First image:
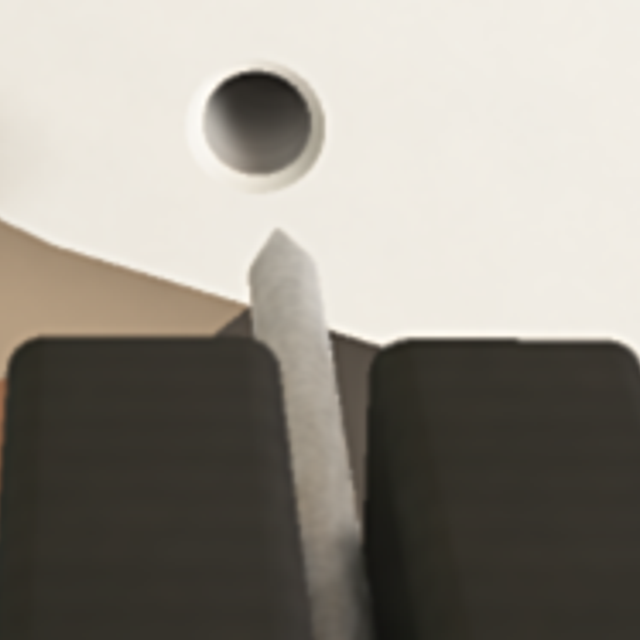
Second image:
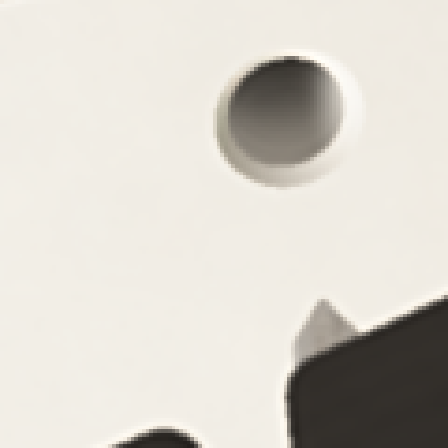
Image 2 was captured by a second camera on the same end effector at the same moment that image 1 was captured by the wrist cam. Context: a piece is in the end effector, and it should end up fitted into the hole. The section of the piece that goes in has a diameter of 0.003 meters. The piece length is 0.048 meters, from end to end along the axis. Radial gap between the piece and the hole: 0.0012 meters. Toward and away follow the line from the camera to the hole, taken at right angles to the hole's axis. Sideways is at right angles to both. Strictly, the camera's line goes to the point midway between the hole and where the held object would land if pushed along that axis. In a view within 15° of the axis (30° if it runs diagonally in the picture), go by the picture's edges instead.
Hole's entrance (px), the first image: (255, 127)
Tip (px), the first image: (277, 232)
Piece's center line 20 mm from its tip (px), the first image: (307, 454)
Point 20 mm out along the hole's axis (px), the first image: (228, 258)
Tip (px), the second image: (322, 303)
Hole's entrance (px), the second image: (289, 118)
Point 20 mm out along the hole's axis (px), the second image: (386, 329)
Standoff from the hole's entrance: 16.0 mm
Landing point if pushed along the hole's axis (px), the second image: (251, 136)
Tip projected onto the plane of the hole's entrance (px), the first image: (294, 129)
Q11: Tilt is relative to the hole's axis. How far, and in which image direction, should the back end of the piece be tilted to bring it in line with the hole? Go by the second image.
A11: 7° to the right
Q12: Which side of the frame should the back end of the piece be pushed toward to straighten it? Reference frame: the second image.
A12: Right
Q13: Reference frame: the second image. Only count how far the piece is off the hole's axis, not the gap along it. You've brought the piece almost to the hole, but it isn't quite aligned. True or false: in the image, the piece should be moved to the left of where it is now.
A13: False
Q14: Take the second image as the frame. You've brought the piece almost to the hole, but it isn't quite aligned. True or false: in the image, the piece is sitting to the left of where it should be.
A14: True
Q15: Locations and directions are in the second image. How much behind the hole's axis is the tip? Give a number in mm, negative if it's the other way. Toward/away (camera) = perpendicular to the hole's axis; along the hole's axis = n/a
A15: 0.1
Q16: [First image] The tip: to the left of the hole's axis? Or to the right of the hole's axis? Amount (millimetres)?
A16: 1.9 mm right
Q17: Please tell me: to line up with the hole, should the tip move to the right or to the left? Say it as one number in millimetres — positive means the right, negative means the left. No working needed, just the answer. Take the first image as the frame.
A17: -1.9
